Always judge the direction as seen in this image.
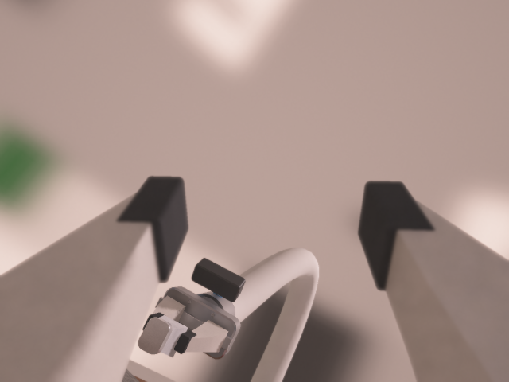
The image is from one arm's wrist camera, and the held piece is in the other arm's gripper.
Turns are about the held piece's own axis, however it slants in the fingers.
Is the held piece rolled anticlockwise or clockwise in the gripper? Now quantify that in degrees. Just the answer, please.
anticlockwise, 3°
